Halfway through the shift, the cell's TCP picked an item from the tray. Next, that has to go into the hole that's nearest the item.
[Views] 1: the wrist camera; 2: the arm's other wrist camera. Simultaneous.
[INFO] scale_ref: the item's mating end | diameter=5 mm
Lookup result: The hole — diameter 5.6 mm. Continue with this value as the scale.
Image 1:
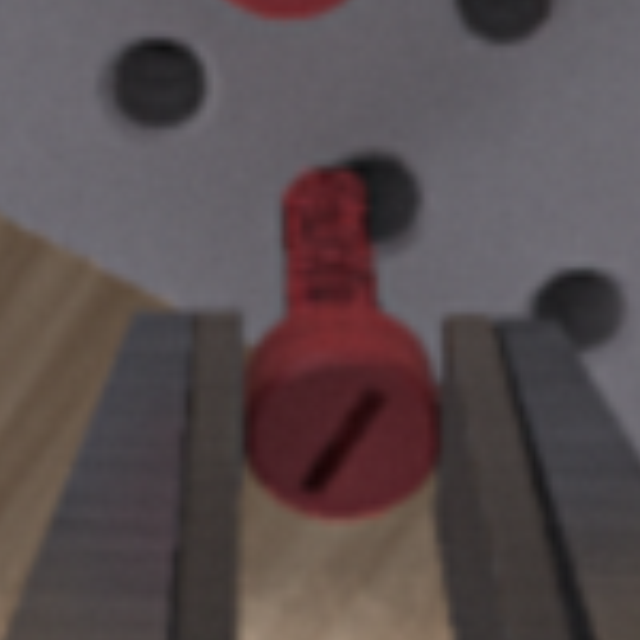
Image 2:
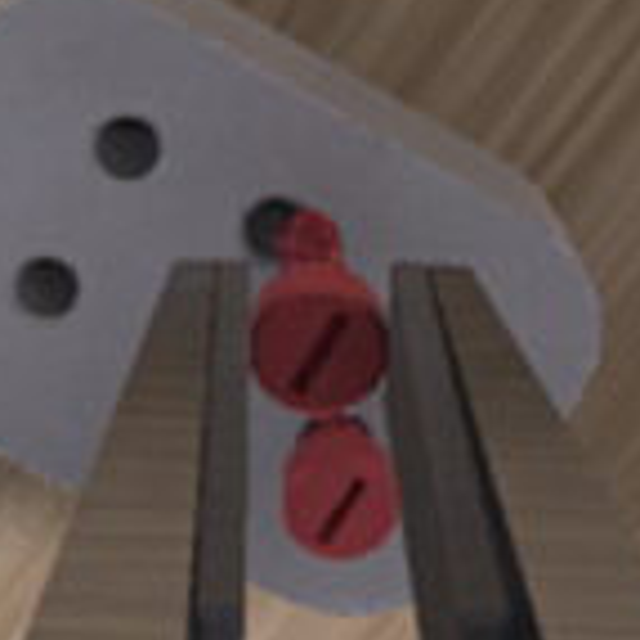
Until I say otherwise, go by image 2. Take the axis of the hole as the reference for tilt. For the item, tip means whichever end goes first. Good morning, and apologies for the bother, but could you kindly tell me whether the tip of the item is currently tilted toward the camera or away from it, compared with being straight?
Away
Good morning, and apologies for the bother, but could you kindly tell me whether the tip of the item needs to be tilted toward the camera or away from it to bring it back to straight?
Toward
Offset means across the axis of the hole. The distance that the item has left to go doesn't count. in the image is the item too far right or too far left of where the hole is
too far right
